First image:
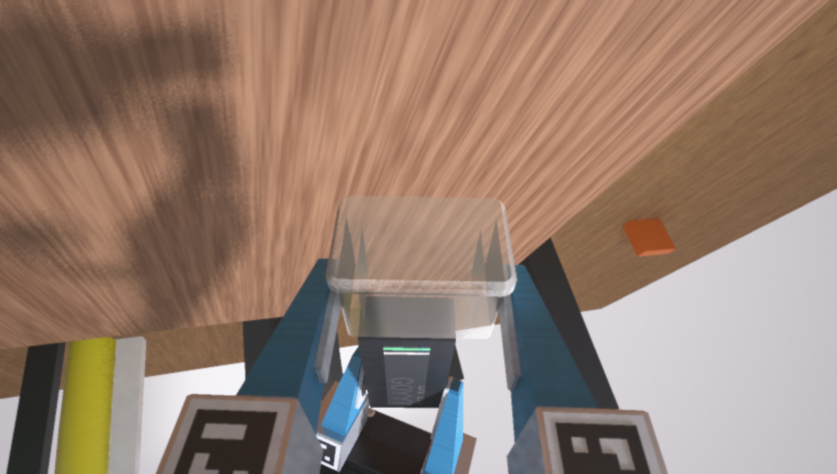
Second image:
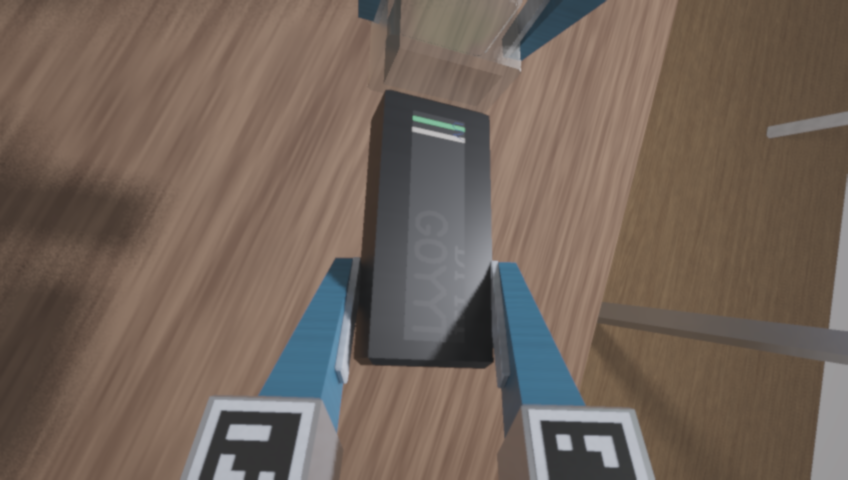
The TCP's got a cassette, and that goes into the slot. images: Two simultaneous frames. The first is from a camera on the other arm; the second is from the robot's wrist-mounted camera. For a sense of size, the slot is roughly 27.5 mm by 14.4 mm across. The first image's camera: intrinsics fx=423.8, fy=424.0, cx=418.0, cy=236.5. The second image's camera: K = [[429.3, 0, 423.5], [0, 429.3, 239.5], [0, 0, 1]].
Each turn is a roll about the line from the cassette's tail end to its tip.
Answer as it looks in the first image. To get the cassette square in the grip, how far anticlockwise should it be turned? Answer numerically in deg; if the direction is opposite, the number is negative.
-21

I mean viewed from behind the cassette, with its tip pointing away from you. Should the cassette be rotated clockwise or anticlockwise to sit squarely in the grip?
anticlockwise

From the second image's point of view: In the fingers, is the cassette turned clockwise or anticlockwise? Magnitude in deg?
21 degrees clockwise
